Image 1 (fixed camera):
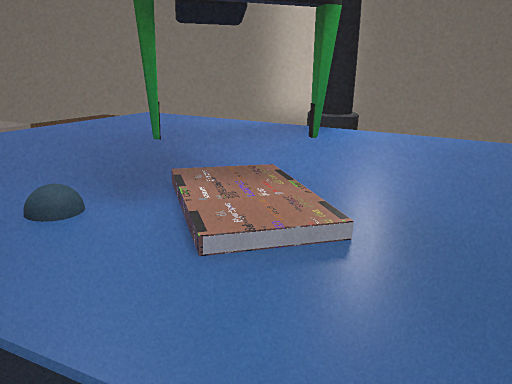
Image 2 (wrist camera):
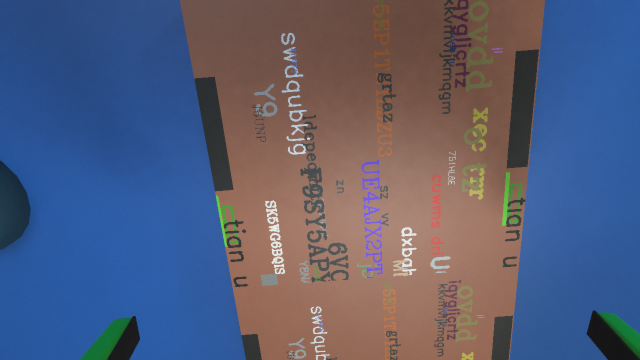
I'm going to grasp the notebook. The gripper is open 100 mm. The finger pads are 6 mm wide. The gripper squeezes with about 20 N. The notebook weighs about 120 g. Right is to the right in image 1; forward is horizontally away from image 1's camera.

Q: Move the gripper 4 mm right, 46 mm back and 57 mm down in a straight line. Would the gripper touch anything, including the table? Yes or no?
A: Yes
